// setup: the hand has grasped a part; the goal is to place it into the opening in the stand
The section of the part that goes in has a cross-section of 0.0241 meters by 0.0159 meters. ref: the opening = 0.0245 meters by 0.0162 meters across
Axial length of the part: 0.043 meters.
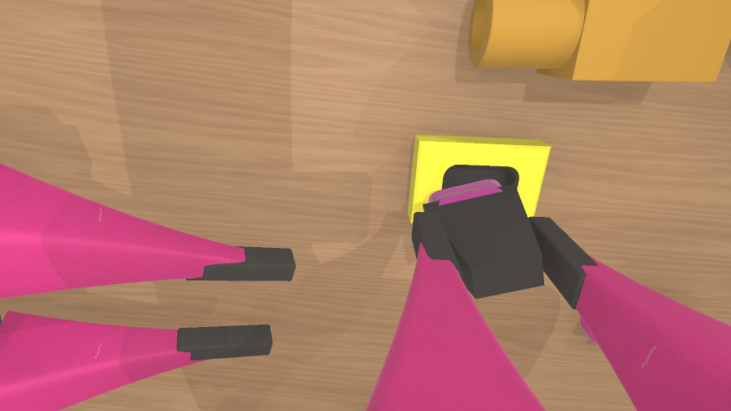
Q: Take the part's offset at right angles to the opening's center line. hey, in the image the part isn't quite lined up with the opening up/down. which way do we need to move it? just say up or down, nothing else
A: up

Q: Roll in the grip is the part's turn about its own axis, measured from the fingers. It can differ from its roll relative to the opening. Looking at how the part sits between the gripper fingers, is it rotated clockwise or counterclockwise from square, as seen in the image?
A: Counterclockwise

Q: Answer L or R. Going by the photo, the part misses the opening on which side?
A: L

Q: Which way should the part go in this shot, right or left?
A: It should go right.

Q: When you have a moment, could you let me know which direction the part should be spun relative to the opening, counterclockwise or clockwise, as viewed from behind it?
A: Clockwise
